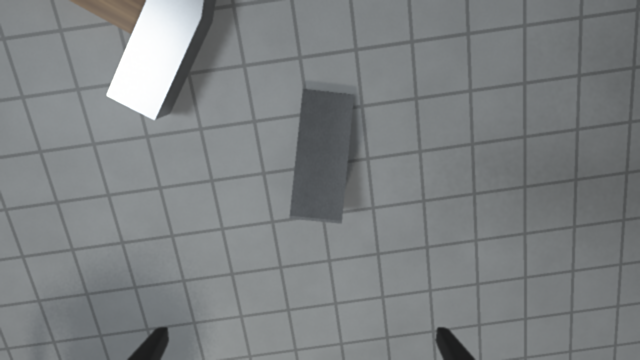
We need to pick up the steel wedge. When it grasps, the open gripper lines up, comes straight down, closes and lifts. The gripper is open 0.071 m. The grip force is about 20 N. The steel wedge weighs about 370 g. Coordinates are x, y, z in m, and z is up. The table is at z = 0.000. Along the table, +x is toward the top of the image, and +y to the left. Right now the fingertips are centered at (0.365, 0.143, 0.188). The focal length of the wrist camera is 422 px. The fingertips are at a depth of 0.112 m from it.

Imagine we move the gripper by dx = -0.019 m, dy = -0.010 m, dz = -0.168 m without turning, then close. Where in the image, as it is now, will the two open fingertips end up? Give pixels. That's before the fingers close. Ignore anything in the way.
(267, 199) and (374, 200)

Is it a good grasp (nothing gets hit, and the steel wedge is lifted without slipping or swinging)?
Yes

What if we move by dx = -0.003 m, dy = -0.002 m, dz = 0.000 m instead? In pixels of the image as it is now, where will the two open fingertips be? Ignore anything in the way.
(178, 342) and (444, 342)

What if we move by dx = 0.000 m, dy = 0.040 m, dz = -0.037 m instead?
(84, 269) and (291, 270)

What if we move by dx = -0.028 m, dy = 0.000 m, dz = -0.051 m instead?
(216, 314) and (393, 314)

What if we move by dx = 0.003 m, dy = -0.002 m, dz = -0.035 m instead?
(206, 261) and (412, 262)

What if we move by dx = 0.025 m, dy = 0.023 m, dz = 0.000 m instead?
(62, 246) and (351, 248)

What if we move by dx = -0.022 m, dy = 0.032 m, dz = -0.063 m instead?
(143, 287) and (312, 287)
